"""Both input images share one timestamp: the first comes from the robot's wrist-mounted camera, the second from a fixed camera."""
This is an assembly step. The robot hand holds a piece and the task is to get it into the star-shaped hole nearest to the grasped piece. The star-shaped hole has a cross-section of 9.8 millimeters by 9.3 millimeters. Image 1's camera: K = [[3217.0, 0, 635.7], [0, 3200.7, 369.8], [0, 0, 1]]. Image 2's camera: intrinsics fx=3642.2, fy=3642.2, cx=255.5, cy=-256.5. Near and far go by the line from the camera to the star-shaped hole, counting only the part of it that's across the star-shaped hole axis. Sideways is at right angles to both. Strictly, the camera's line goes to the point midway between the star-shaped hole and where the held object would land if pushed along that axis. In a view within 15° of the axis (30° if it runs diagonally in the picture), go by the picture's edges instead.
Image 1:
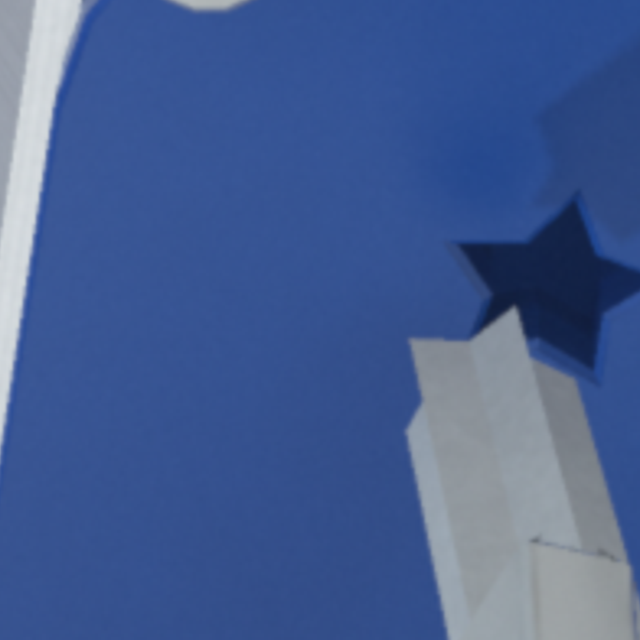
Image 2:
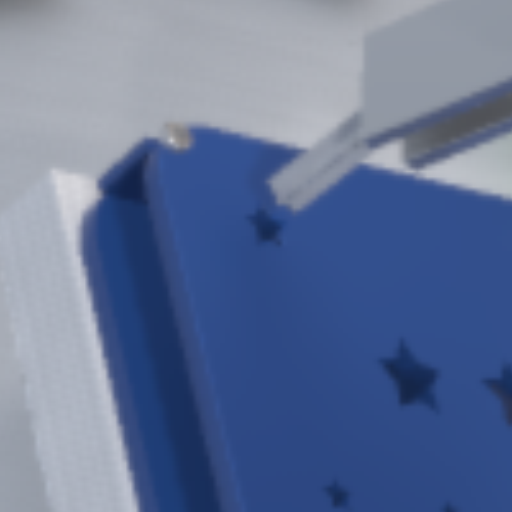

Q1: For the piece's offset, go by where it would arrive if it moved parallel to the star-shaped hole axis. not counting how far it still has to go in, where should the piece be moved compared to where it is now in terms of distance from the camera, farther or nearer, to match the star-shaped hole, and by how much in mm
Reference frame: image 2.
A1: farther, 2.5 mm
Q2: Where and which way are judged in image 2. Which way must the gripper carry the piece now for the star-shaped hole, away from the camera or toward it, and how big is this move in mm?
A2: Away from the camera, 2.5 mm.
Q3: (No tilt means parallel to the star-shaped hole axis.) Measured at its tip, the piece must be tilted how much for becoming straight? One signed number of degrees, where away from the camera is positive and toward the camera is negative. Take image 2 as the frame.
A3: +7°
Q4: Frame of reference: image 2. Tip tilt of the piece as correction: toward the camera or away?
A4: As correction, the tip should be tilted 7° away from the camera.
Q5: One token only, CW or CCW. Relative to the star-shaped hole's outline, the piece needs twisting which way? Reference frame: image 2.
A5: CCW
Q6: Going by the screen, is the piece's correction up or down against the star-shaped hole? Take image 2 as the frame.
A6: The correction is down on the screen.
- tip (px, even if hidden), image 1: x=481, y=376
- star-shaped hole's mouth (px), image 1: x=551, y=294
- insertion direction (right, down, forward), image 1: [-0.05, -0.55, 0.83]
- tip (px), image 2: x=281, y=195
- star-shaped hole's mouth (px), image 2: x=267, y=225
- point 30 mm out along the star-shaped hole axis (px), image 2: x=367, y=142
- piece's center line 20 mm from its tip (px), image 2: x=356, y=137
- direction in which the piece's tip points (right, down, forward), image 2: [-0.68, 0.59, 0.43]
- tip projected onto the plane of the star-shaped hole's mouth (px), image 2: x=252, y=220
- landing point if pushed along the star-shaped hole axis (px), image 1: x=480, y=271
